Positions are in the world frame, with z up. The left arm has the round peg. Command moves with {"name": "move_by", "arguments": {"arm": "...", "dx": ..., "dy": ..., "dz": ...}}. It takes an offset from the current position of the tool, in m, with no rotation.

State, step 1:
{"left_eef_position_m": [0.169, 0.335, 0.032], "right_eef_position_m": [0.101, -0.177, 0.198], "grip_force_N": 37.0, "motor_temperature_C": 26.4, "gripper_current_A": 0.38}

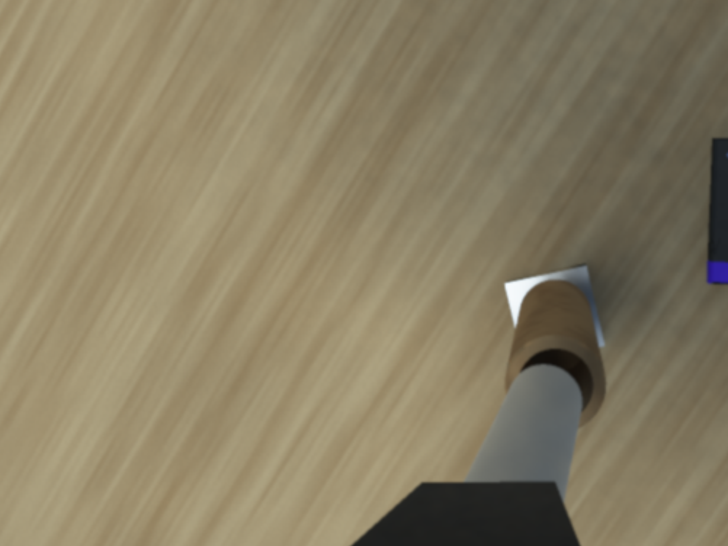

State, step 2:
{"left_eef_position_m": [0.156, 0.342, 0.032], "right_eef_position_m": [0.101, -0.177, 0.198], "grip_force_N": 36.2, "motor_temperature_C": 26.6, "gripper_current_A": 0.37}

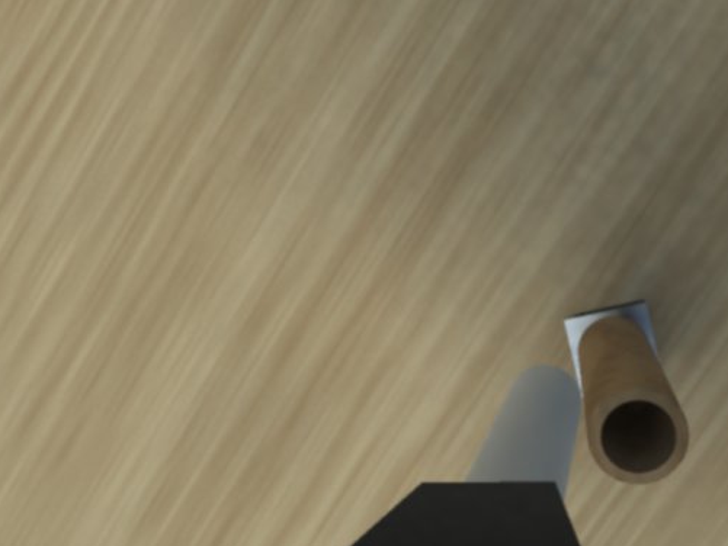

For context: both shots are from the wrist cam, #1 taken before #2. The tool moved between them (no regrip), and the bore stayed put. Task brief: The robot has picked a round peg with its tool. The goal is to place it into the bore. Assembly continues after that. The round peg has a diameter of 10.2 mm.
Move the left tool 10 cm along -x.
{"name": "move_by", "arguments": {"arm": "left", "dx": -0.100, "dy": 0.000, "dz": 0.000}}
